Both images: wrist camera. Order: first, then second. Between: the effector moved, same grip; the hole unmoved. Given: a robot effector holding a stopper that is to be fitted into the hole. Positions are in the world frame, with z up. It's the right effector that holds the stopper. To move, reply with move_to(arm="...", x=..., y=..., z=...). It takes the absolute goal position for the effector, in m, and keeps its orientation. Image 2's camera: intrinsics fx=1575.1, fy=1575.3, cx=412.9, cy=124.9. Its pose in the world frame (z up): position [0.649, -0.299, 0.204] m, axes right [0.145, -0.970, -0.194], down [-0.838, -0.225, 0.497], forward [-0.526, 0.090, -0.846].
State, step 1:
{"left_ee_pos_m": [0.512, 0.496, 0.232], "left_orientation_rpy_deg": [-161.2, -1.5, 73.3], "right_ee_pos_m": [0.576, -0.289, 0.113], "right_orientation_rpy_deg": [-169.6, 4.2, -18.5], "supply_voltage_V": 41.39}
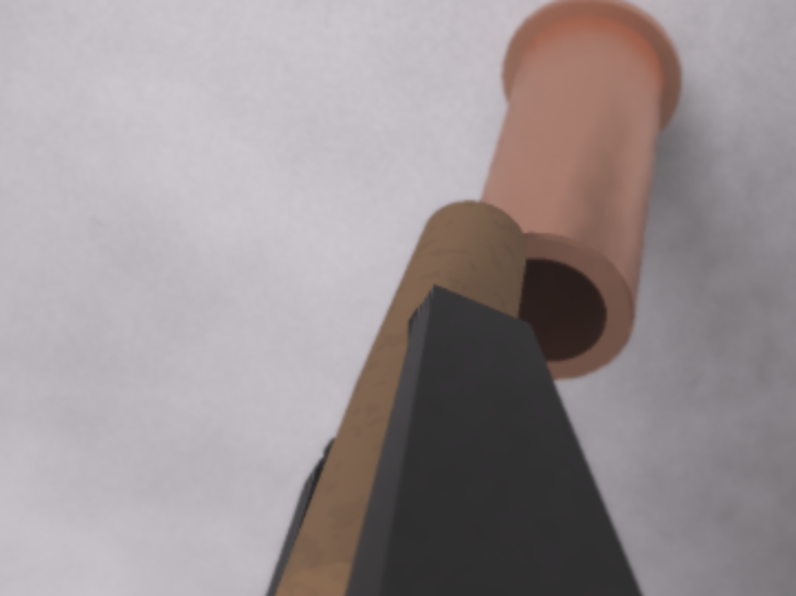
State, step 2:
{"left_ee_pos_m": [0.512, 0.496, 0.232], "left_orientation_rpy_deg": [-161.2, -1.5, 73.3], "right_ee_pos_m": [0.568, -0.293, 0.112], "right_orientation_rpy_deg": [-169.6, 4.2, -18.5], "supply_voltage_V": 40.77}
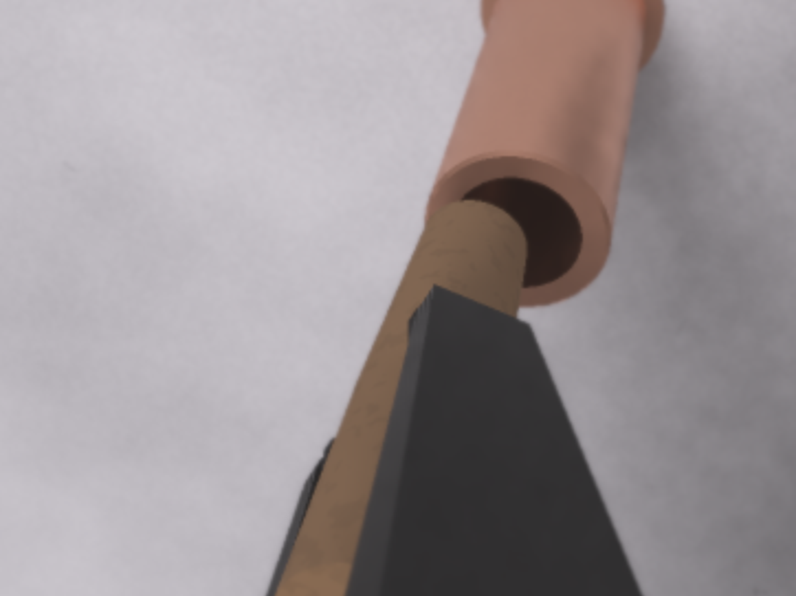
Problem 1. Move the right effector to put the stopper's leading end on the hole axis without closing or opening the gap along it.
move_to(arm="right", x=0.567, y=-0.296, z=0.112)

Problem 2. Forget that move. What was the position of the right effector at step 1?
[0.576, -0.289, 0.113]

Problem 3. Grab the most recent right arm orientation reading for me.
[-169.6, 4.2, -18.5]
